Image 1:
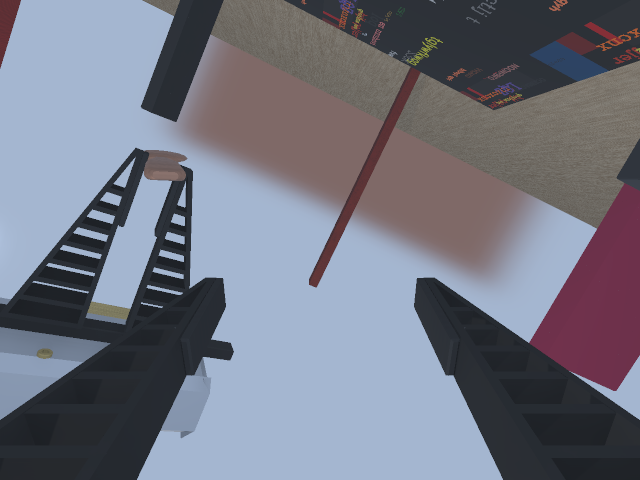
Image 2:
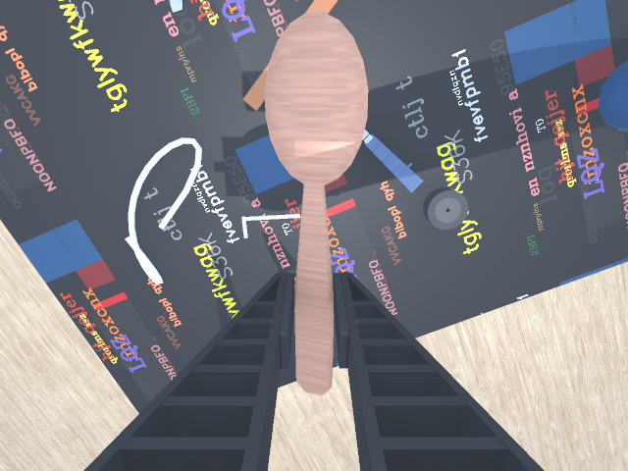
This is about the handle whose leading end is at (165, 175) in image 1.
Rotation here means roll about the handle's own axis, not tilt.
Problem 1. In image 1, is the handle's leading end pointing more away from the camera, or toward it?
toward

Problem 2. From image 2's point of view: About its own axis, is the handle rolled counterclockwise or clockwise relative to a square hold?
clockwise

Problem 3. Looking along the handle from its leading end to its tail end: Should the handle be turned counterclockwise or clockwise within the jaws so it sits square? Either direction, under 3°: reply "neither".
clockwise

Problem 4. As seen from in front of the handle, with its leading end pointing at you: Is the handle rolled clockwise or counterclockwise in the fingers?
counterclockwise

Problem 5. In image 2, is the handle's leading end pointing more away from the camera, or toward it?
away

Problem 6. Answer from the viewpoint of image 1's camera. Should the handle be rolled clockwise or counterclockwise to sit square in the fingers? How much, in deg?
clockwise, 19°
